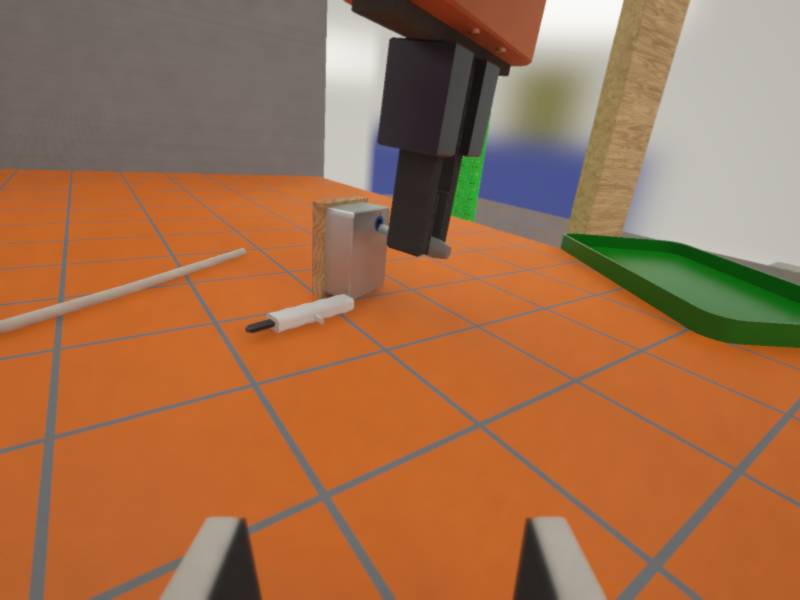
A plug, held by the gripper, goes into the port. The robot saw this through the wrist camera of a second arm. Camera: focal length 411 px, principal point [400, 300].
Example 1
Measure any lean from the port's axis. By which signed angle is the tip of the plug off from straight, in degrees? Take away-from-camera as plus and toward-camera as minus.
-3.7°

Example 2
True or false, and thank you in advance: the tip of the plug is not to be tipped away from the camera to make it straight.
False

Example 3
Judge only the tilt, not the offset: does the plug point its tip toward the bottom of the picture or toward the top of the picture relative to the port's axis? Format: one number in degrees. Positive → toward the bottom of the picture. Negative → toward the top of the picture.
-6.7

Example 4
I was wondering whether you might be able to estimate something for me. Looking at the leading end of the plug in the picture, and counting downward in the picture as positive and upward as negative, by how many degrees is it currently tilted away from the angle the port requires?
-6.7°

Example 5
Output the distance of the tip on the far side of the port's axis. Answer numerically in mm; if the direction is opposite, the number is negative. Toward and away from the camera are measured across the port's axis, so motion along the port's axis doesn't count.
0.6

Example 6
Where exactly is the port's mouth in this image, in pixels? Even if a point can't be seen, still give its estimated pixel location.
[379, 223]

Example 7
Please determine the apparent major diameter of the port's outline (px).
11 px

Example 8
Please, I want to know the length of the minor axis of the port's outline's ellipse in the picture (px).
6 px

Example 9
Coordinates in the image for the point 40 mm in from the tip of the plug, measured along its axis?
[442, 251]

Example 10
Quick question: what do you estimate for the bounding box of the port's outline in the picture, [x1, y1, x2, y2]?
[376, 218, 382, 228]

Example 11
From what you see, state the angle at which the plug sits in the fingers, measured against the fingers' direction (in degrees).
93.5°

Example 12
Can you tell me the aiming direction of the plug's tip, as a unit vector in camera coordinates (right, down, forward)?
[-0.85, -0.37, 0.37]

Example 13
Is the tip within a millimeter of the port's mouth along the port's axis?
yes

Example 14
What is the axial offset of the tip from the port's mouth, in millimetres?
0.6 mm

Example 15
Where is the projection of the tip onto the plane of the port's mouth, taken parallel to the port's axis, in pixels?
[378, 227]
